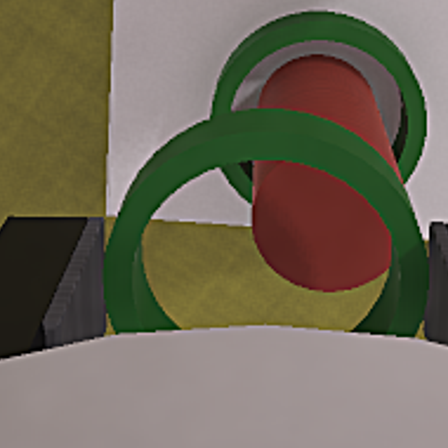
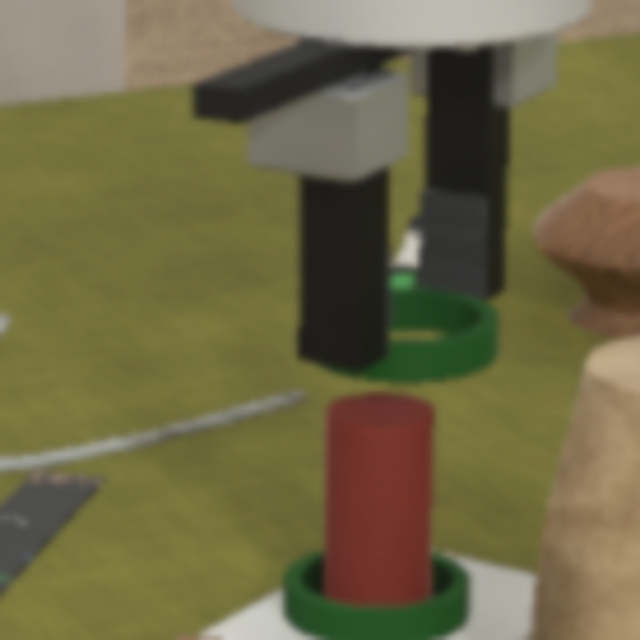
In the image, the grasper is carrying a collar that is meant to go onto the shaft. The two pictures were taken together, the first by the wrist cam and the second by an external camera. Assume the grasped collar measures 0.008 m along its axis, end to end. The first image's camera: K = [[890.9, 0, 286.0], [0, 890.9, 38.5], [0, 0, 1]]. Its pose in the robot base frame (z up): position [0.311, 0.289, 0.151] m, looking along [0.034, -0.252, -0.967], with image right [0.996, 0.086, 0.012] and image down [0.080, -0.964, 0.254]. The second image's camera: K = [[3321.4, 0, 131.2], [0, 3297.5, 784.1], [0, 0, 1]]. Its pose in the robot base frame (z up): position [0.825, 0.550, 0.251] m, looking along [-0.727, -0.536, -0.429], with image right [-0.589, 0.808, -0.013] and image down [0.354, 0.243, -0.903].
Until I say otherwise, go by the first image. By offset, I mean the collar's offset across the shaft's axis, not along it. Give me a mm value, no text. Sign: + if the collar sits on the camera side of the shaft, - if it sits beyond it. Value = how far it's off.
0.8

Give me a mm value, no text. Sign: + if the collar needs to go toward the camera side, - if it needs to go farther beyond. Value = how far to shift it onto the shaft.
-0.8

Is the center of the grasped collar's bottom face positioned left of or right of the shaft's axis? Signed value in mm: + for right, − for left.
-8.0

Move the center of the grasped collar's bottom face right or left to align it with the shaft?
right
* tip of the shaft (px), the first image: (331, 220)
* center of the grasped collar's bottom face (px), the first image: (267, 251)
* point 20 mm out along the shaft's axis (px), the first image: (342, 306)
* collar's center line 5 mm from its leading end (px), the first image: (266, 272)
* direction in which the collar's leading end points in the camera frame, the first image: [-0.01, -0.25, 0.97]
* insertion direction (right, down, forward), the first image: [-0.01, -0.25, 0.97]
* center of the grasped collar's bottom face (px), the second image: (402, 354)
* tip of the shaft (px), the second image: (380, 409)
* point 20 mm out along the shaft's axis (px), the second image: (382, 306)
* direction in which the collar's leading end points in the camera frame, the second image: [0.01, 0.90, 0.43]
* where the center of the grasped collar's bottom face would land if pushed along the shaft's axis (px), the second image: (401, 397)
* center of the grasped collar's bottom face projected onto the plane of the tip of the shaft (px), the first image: (267, 218)
